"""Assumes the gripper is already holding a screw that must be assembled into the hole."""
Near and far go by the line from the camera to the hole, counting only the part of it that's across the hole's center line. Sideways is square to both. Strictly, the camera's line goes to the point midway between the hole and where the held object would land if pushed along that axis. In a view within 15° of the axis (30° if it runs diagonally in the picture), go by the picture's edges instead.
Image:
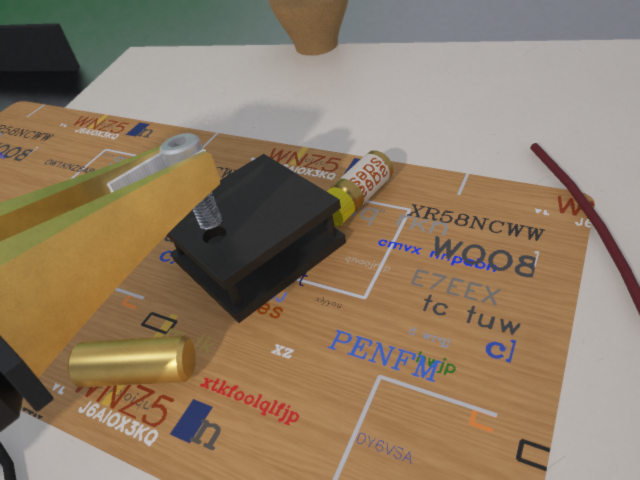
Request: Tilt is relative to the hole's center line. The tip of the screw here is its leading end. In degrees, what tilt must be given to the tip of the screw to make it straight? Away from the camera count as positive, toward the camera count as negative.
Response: +8°
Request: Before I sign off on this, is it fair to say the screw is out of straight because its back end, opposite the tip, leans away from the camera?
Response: Yes
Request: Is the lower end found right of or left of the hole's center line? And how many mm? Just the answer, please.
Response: Right, 1 mm
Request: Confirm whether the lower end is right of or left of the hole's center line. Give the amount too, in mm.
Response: Right, 1 mm
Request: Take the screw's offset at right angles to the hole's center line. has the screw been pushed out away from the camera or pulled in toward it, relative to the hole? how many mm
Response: pulled in toward the camera, 4 mm
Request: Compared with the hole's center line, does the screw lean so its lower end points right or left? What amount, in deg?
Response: Right, 1 degree
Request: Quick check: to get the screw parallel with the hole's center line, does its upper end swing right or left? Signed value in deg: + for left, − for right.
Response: -1
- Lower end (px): x=211, y=222
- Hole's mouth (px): x=214, y=235
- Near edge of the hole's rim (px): x=217, y=242
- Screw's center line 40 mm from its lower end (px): x=183, y=154
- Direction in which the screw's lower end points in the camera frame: [0.20, 0.78, 0.59]
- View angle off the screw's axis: 59 degrees
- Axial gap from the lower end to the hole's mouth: 12 mm
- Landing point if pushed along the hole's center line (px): x=217, y=239
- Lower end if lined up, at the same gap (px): x=208, y=218
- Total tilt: 8 degrees
